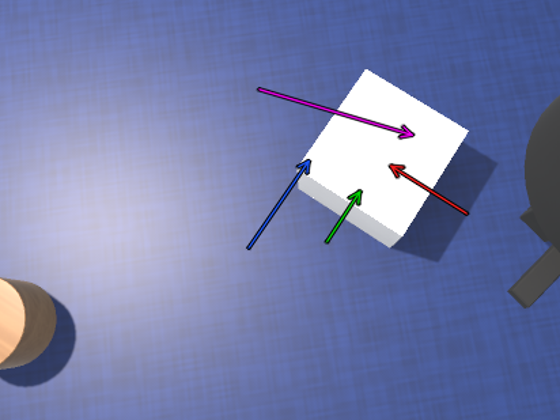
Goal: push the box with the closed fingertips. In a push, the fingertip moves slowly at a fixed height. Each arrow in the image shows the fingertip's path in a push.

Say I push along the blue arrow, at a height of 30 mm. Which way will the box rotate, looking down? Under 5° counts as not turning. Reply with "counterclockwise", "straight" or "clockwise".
clockwise
